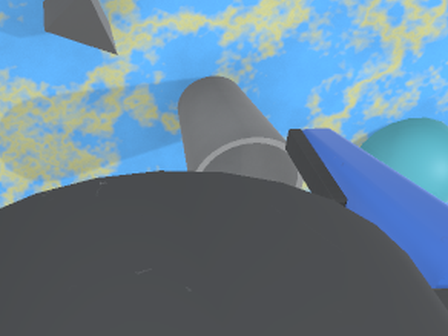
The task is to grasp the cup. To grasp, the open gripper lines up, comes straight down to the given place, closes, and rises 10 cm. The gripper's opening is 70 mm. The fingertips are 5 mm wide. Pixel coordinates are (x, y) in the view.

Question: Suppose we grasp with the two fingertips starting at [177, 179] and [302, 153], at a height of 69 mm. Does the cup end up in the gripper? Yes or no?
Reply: Yes
